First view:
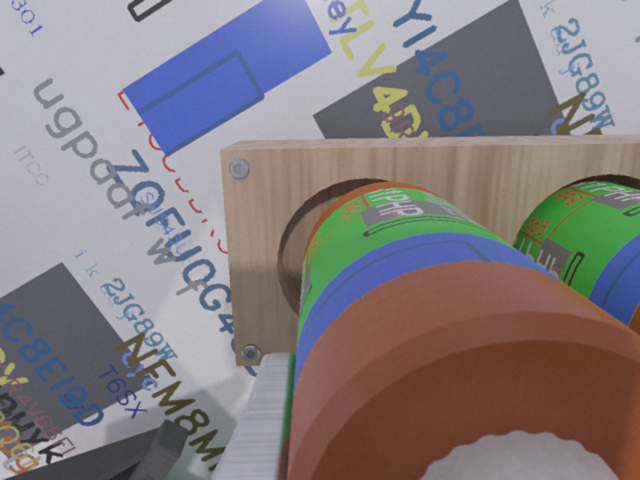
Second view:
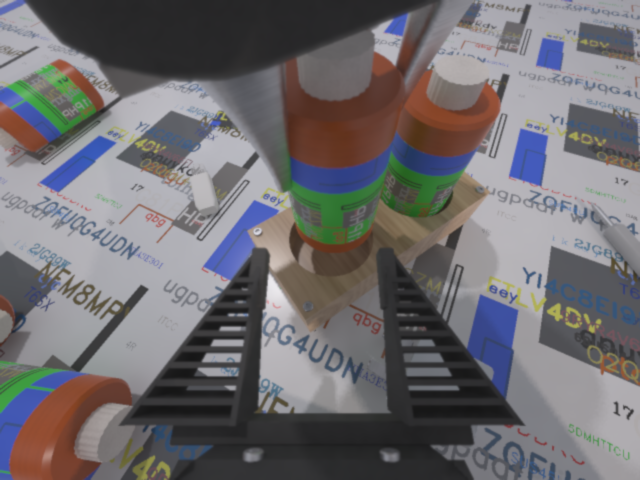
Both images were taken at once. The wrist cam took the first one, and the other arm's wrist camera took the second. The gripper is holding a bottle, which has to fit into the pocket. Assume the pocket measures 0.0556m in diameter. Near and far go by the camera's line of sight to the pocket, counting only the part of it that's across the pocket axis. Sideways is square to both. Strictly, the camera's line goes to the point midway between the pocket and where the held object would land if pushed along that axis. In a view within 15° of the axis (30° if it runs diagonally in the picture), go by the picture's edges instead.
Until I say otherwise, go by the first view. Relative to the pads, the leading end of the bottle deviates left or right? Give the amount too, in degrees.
0 deg
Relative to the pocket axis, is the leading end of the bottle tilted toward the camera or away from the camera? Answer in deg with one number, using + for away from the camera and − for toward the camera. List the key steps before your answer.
Leading end at (386, 263)
50 mm back along its center line: (427, 350)
If it were straight, that would be at (428, 351)
The difference has a component of 1.6 px toward the camera
At about 4.67 px/mm, that's 1.6 / 4.67 = 0.3 mm
Its rear end leans asin(0.3 / 50) = 0° that way
Final answer: 0
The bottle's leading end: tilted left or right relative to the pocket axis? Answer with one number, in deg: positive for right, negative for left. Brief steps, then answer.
Leading end at (386, 263)
50 mm back along its center line: (427, 350)
If it were straight, that would be at (428, 351)
The difference has a component of 0.6 px left
At about 5.35 px/mm, that's 0.6 / 5.35 = 0.1 mm
Its rear end leans asin(0.1 / 50) = 0° that way
Final answer: 0
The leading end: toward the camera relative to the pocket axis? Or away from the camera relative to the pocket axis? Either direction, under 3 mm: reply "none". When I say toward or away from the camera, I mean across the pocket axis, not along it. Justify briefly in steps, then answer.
The first view: leading end at (386, 263), pocket at (364, 265)
The second view: leading end at (334, 220), pocket at (331, 237)
Let g be the gap along the axis, d the offset away from the first view's camera, and s the offset to the right in the first view
s ≈ 6.5 mm
In the first view it looks 1.6 mm out along the axis: 0.35 g + 0.93 d - 0.06 s = 1.6
In the second view it looks 10.8 mm out along the axis: 0.5 g - 0.48 d + 0.72 s = 10.8
Solving: g = 10.5 mm, d = -1.8 mm
Final answer: none
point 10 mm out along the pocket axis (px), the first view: (367, 276)
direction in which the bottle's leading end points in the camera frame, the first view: [-0.01, -0.28, 0.96]
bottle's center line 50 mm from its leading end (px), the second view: (334, 160)
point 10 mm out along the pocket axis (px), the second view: (331, 229)
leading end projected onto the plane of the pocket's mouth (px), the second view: (334, 228)
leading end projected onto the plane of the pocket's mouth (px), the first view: (381, 252)
